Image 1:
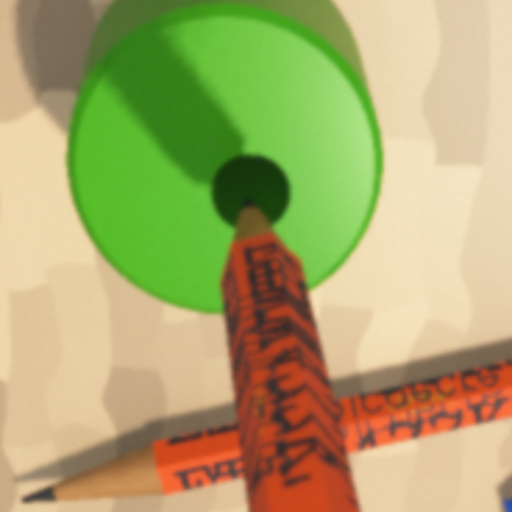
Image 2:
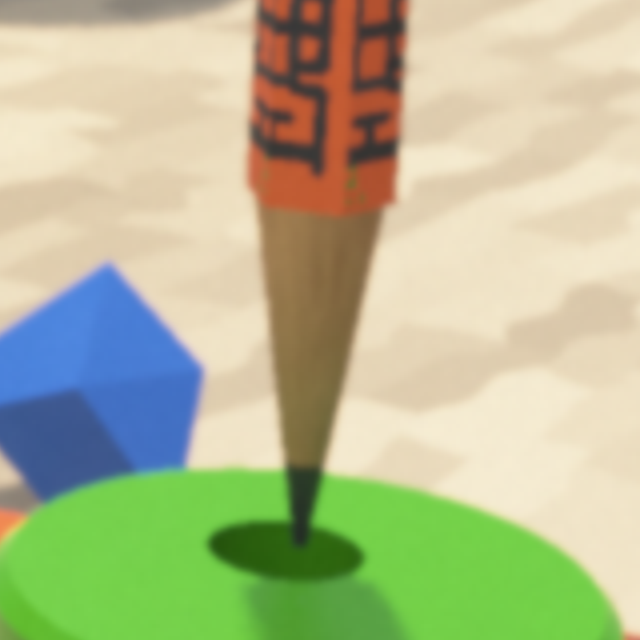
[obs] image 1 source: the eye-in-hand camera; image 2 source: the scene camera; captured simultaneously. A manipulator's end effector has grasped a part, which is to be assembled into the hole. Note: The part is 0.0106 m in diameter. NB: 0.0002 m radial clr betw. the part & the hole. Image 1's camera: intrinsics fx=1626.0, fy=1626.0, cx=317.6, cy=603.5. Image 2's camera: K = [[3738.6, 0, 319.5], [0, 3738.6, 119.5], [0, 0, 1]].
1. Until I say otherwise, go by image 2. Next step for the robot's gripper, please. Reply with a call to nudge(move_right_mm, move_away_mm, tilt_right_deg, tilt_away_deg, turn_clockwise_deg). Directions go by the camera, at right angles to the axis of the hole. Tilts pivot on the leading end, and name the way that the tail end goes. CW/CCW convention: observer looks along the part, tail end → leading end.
nudge(-0.9, -0.9, 3, -1, 0)
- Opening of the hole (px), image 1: x=250, y=193
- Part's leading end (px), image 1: x=248, y=202
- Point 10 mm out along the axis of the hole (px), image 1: x=252, y=219
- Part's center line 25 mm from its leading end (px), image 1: x=260, y=271
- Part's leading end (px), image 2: x=299, y=544
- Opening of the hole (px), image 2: x=286, y=550
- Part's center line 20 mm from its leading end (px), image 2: x=316, y=268
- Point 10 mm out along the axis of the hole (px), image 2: x=300, y=414
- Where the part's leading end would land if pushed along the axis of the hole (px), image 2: x=299, y=546
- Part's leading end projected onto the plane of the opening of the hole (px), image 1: x=248, y=201

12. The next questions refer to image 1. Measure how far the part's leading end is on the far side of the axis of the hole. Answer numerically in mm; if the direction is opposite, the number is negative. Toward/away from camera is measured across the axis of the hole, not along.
1.2

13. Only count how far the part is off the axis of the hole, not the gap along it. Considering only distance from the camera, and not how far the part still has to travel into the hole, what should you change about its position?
Move it closer to the camera
